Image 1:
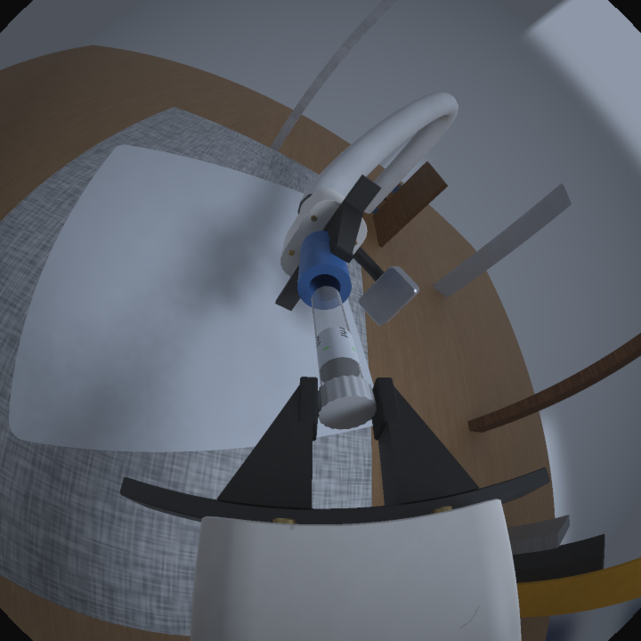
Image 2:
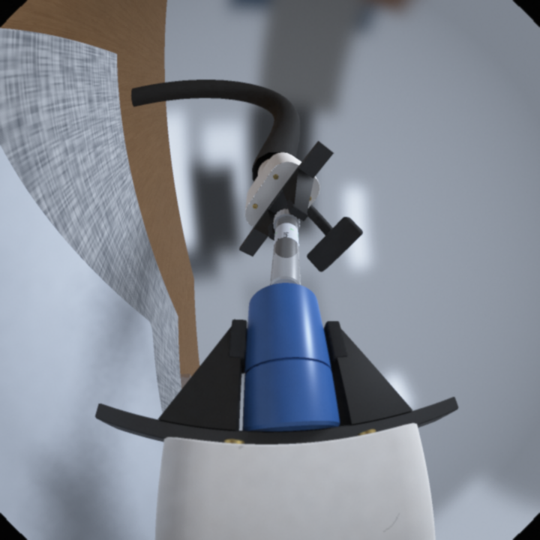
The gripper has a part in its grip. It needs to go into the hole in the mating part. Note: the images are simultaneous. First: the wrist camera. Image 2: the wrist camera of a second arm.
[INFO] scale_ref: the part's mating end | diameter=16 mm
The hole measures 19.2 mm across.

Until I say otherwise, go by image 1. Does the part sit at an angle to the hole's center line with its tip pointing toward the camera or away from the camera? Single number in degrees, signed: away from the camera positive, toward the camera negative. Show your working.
Tip at (325, 298)
50 mm back along its center line: (338, 362)
If it were straight, that would be at (330, 368)
The difference has a component of 4.9 px toward the camera
At about 1.63 px/mm, that's 4.9 / 1.63 = 3.0 mm
Its rear end leans asin(3.0 / 50) = 3° that way, so its tip points away from the camera
Answer: +3
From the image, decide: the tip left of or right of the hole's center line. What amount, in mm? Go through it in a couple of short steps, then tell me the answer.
Tip at (325, 298), hole at (324, 288)
Gap along the axis ≈ 13.6 mm
Pushed straight in, it lands at (324, 285)
Its miss has a component of 0.4 px right
Scale that way ≈ 1.69 px/mm
Offset = 0.4 / 1.69 = 0.2 mm
Answer: 0.2 mm right
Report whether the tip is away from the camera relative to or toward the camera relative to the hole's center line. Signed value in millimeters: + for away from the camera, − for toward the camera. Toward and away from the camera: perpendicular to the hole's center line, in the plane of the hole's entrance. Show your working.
Image 1: tip at (325, 298), hole at (324, 288)
Image 2: tip at (285, 289), hole at (283, 308)
Let g be the gap along the axis, d the offset away from image 1's camera, and s the offset to the right in image 1
s ≈ 0.2 mm
In image 1 it looks 5.5 mm out along the axis: 0.53 g + 0.85 d = 5.5
In image 2 it looks 9.5 mm out along the axis: 0.76 g + 0.46 d + 0.45 s = 9.5
Solving: g = 13.6 mm, d = -2.0 mm
Answer: -2.0
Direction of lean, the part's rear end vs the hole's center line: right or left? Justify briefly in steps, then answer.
Tip at (325, 298)
50 mm back along its center line: (338, 362)
If it were straight, that would be at (330, 368)
The difference has a component of 7.5 px right
At about 2.49 px/mm, that's 7.5 / 2.49 = 3.0 mm
Its rear end leans asin(3.0 / 50) = 3° that way, so its tip points left
Answer: Right
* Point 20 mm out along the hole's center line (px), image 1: (326, 308)
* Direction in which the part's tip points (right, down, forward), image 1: [-0.08, -0.58, 0.81]
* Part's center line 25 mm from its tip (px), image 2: (286, 259)
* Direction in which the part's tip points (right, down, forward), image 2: [-0.07, 0.64, -0.76]
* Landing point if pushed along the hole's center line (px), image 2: (286, 309)
